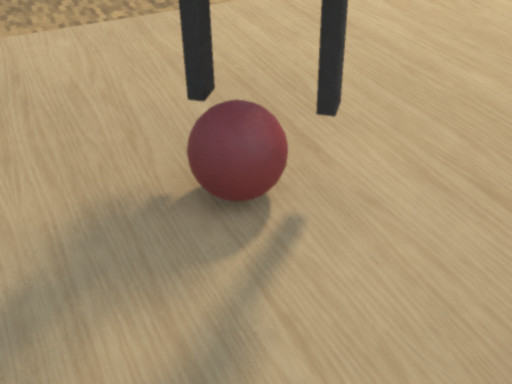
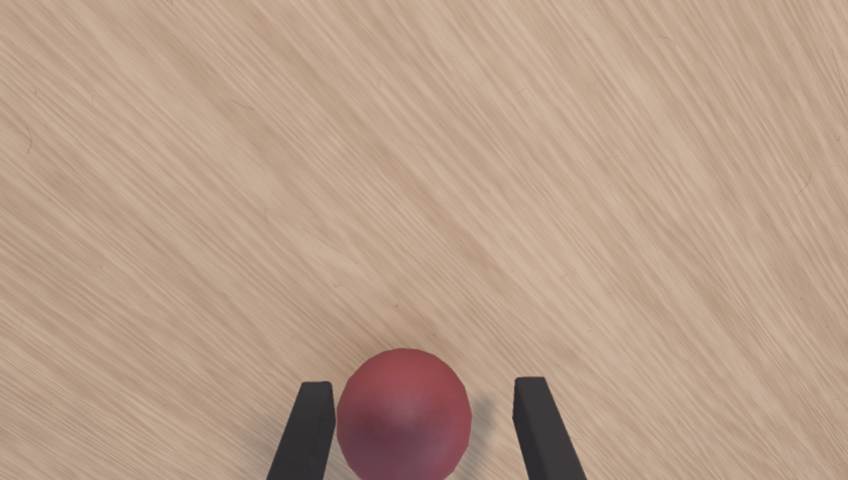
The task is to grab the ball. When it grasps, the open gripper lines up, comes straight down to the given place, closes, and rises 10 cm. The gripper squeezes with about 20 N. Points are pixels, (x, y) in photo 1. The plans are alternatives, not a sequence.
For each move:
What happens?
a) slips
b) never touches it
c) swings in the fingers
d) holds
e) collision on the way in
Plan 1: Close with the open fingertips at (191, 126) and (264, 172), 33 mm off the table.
d
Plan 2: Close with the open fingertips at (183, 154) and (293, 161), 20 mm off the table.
d
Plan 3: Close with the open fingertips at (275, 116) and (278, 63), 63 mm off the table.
b
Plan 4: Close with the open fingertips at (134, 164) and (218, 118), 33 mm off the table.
e
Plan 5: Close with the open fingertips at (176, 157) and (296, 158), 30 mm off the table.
d
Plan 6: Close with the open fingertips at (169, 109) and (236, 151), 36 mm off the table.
e
